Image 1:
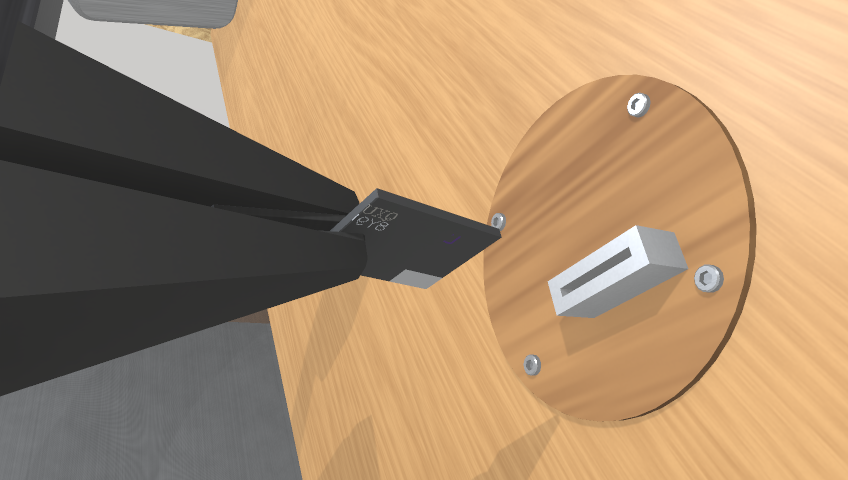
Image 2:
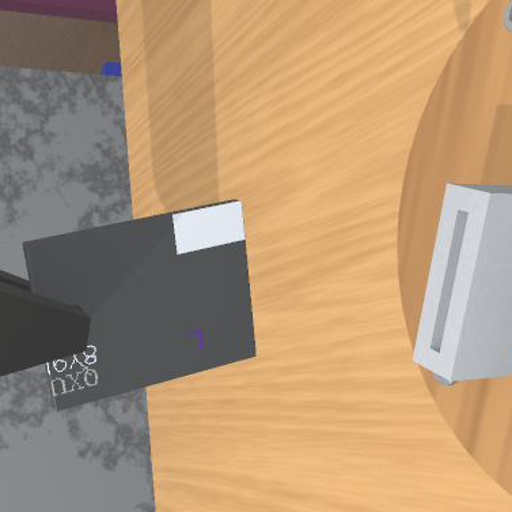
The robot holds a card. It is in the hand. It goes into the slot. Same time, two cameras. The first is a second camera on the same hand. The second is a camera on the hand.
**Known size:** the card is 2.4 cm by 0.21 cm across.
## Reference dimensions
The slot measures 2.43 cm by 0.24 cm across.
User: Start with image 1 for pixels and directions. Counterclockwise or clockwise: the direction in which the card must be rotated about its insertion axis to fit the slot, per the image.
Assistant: clockwise

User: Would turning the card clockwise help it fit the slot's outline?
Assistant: Yes.

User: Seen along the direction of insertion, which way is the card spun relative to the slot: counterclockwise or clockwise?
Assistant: It's spun counterclockwise.

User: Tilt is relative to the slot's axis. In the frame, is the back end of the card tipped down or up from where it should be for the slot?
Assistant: up

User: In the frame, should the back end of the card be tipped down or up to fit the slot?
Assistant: down

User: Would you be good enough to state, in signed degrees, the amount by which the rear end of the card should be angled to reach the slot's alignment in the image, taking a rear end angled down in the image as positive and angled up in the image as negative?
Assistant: +6.0°

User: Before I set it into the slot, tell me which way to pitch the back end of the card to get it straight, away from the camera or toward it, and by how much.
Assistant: Away from the camera by 9.9°

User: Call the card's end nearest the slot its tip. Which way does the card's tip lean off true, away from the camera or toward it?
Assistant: Away

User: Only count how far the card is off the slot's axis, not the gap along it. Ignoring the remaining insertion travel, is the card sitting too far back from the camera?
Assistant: Yes.

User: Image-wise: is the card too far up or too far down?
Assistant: Too far down
